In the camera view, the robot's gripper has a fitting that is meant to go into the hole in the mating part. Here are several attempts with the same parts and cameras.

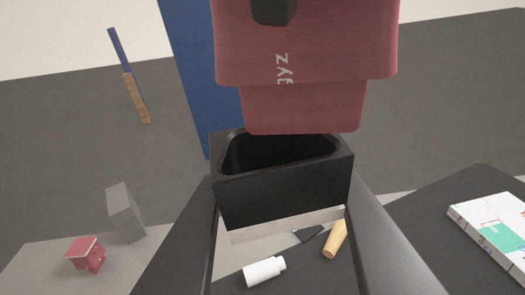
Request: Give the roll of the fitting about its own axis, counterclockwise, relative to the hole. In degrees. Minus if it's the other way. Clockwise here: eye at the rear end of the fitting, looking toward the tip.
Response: -17
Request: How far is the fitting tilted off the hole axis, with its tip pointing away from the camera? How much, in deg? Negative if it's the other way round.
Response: 2
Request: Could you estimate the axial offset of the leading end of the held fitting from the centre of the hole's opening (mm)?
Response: 5.2

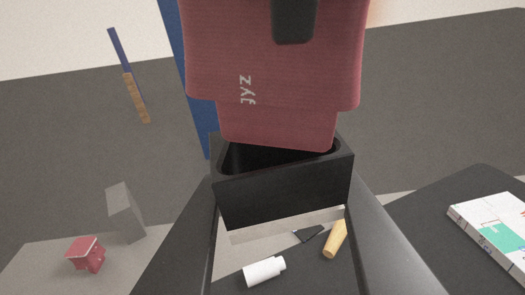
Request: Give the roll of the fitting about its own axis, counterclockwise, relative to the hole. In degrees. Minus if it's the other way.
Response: -23
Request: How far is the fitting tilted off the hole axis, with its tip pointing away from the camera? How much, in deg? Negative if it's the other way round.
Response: 4
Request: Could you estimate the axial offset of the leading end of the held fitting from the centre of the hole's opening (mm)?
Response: 3.1

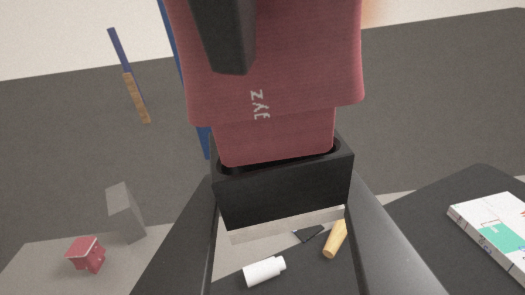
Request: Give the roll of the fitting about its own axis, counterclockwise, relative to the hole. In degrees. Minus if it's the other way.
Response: -5
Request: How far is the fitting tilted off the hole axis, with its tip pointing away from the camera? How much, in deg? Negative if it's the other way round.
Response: 0
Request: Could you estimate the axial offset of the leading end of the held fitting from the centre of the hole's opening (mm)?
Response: 1.2

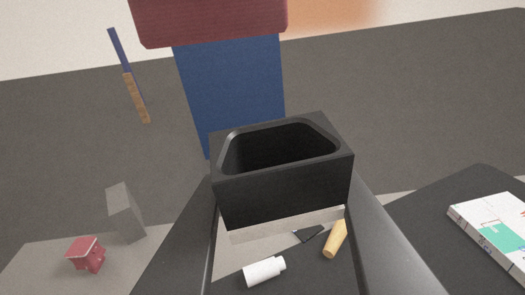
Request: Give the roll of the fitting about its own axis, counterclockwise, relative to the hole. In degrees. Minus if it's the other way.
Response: 1
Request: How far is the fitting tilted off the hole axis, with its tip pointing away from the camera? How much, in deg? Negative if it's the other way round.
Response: -10
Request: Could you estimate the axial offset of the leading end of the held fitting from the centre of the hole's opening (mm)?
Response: 25.9

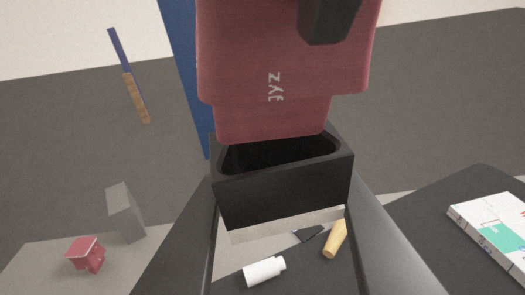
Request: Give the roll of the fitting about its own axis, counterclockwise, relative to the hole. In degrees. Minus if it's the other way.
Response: 0
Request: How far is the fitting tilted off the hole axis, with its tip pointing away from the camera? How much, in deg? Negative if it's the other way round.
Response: 6
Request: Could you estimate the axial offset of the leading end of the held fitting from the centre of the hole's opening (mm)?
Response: 4.4

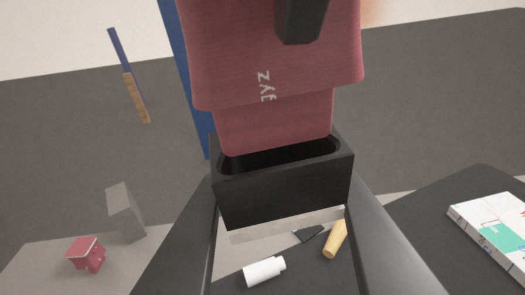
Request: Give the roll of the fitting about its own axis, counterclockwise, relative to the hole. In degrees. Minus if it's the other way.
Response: 0
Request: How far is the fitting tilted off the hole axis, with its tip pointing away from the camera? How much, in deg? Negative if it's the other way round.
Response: 0
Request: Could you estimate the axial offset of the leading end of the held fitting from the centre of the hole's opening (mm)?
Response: 2.9

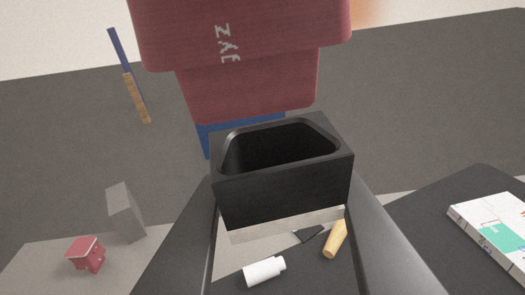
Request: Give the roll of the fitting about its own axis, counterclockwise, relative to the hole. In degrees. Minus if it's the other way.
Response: -3
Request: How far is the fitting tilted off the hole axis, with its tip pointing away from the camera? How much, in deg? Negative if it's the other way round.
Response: 8
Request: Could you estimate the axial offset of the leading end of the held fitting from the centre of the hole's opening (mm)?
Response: 12.8

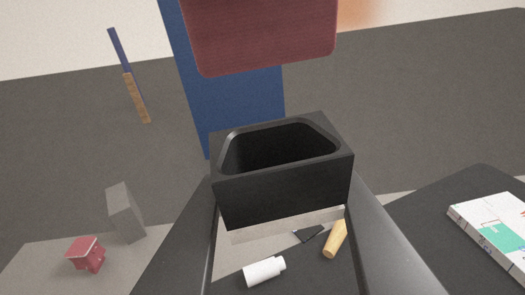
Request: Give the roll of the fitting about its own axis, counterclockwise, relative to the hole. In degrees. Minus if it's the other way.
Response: 0
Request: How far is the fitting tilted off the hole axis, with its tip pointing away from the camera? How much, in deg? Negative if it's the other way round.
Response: 0
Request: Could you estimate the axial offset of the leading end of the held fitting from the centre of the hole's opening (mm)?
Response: 21.6
